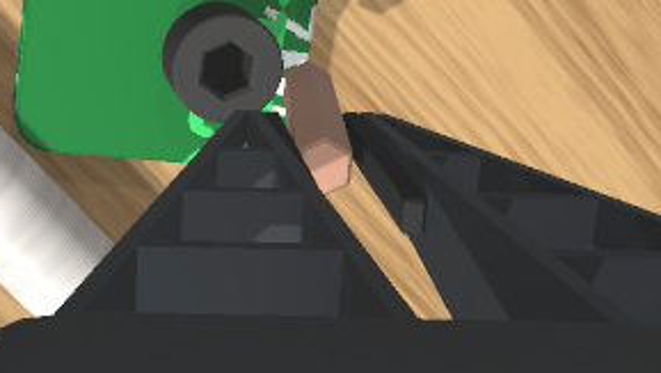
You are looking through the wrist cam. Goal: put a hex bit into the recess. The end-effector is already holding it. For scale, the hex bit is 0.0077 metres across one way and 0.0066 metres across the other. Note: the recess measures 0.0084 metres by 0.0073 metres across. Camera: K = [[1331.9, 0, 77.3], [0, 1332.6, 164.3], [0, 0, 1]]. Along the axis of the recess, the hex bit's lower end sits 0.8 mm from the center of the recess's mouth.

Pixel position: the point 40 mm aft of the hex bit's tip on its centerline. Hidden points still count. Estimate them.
[322, 162]

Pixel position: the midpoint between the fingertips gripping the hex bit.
[308, 125]

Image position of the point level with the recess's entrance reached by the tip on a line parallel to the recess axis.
[305, 83]

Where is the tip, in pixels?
[306, 84]

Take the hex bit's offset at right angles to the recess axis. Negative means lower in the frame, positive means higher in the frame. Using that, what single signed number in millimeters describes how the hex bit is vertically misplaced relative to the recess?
-2 mm

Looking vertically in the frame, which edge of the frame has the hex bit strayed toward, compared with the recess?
The bottom edge

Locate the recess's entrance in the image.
[228, 70]

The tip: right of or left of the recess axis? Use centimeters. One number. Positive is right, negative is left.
1.2

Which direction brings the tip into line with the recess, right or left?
left

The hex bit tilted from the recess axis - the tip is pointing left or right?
right

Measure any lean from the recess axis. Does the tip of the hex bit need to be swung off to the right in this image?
No.

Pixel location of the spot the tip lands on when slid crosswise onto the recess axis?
[229, 71]

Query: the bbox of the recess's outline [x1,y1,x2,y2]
[203, 43, 254, 95]

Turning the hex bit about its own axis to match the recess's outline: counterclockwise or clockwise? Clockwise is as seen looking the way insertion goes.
clockwise
